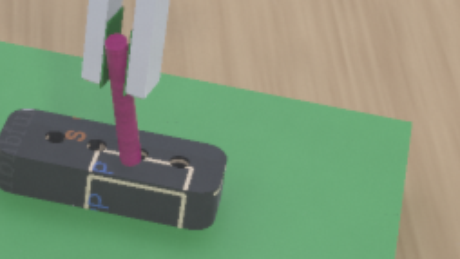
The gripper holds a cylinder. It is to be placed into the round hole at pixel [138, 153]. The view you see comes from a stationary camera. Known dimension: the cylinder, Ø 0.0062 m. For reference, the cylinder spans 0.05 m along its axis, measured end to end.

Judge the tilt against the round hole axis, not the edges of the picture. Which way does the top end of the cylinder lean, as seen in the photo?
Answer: Left
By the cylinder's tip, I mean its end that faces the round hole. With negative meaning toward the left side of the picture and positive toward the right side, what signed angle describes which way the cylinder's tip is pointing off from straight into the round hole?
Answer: +9°
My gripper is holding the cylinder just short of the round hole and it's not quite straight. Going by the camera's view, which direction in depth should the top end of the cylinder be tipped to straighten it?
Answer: Away from the camera
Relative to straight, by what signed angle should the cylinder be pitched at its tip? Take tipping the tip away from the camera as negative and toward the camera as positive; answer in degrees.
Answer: +15°
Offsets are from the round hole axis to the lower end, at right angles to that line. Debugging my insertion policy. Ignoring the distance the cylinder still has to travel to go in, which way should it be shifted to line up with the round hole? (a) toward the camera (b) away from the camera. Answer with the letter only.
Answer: b
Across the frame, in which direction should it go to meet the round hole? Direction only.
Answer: right
